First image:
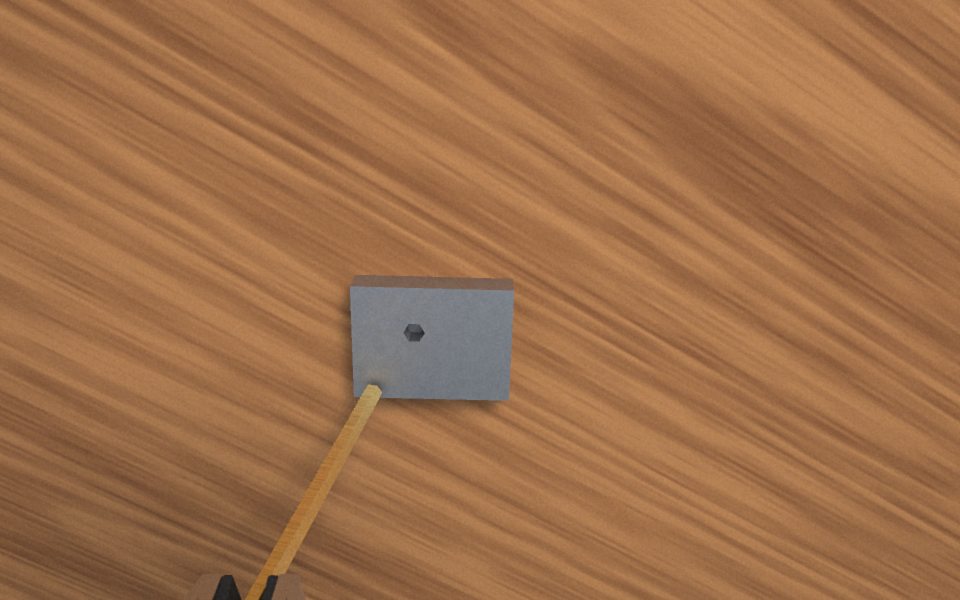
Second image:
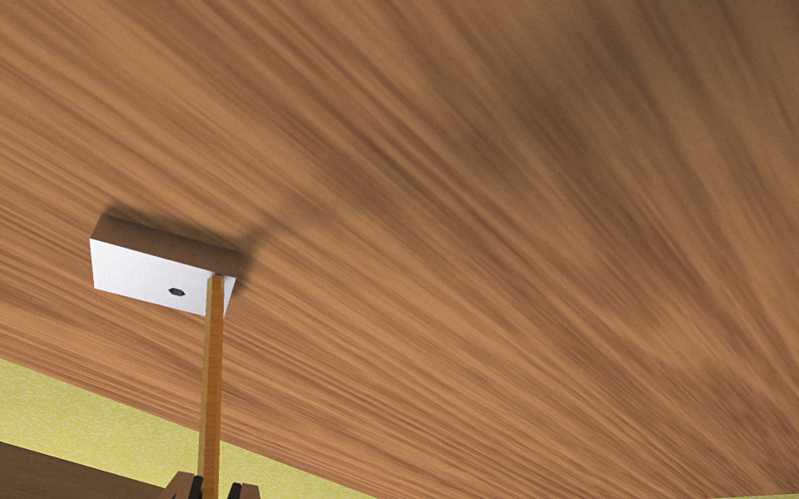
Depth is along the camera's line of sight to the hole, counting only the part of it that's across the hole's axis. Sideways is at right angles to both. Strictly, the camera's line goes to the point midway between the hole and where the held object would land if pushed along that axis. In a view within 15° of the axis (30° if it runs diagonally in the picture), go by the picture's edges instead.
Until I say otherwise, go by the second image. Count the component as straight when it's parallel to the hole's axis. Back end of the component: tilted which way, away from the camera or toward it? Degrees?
Toward the camera, 11°
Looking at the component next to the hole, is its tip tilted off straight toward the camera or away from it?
Its tip is tilted off away from the camera.
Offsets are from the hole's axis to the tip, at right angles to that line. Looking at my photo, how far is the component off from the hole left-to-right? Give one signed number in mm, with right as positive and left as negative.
+8 mm
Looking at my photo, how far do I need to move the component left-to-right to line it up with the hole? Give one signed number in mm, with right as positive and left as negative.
-8 mm
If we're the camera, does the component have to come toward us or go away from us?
away from us
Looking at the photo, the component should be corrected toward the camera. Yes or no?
No
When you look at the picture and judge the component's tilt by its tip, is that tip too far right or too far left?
The tip is too far left.
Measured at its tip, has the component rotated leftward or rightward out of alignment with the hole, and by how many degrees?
Leftward, 12°
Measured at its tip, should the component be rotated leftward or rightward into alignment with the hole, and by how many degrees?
Rightward, 12°
